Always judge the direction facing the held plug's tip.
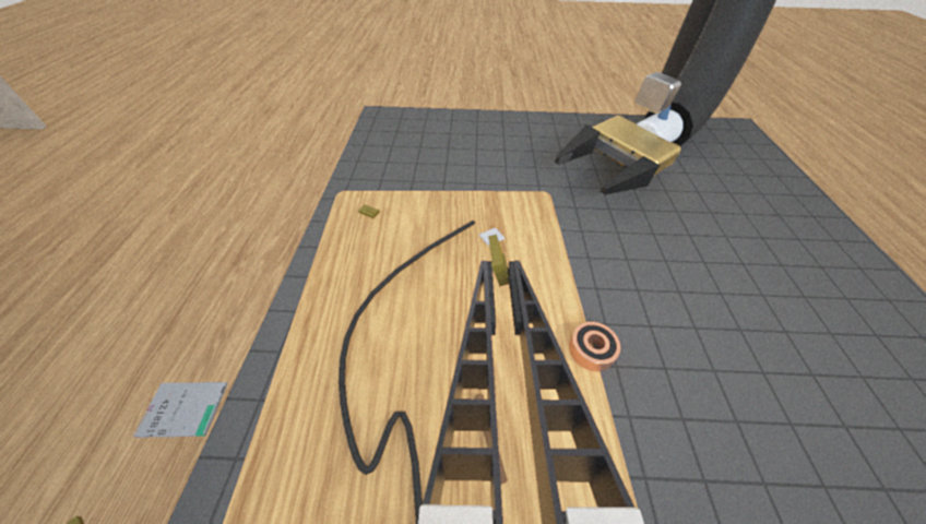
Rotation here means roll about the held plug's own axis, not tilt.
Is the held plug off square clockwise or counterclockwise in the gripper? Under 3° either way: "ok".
clockwise
